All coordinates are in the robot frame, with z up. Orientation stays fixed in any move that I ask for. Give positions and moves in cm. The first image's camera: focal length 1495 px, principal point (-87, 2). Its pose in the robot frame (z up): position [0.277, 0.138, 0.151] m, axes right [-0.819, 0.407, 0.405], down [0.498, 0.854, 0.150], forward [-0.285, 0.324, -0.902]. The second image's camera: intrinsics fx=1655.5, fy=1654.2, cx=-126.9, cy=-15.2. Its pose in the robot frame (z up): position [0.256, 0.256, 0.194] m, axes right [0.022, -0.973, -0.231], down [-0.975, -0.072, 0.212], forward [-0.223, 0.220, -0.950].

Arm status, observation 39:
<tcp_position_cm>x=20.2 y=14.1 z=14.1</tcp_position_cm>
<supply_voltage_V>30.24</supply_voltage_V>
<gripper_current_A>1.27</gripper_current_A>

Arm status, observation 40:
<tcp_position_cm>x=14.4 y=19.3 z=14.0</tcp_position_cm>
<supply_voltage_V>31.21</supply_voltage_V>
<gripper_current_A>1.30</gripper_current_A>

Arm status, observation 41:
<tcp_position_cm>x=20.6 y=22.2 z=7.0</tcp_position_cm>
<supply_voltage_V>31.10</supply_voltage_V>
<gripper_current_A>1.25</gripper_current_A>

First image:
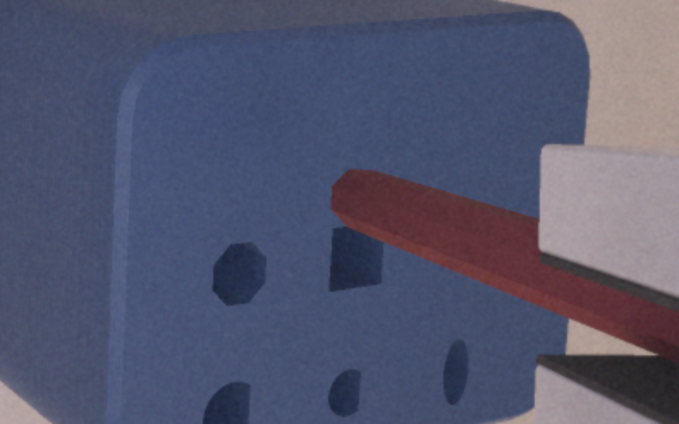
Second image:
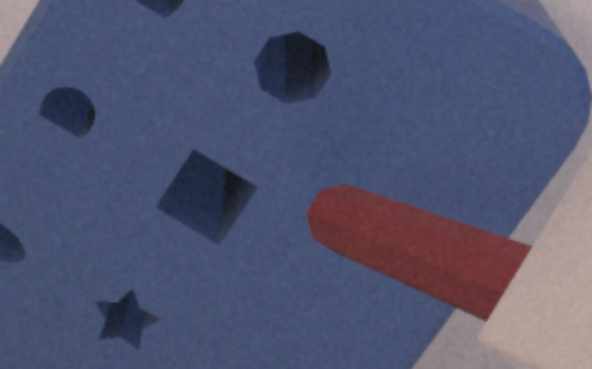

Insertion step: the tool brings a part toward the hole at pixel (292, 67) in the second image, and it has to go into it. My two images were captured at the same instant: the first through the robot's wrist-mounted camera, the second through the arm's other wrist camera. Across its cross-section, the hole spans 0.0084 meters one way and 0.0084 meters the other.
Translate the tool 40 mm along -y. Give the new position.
x=20.6 y=18.2 z=7.0
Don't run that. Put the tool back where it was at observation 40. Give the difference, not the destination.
x=-6.2 y=-2.9 z=7.0
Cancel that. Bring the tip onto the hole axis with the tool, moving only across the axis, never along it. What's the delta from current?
x=1.5 y=0.6 z=0.0
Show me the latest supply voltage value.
31.10 V
